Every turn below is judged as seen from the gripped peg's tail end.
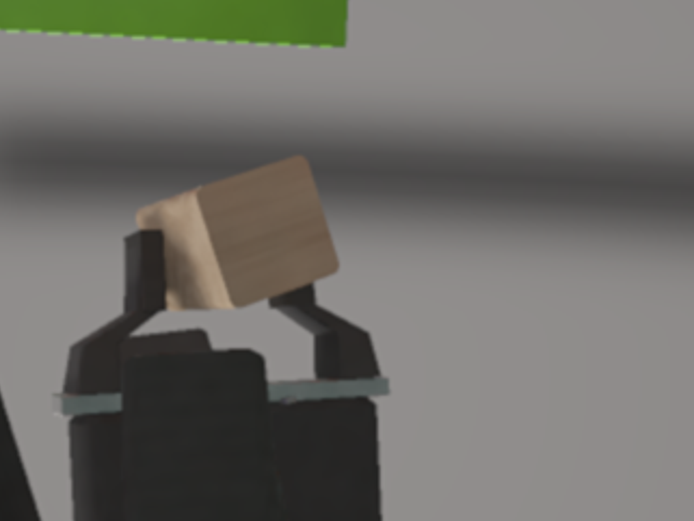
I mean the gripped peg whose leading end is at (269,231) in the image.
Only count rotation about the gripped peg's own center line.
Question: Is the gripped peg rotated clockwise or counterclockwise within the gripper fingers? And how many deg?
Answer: clockwise, 17.0°
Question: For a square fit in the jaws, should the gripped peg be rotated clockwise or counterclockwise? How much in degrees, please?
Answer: counterclockwise, 17.0°
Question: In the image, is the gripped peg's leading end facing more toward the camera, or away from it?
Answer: toward
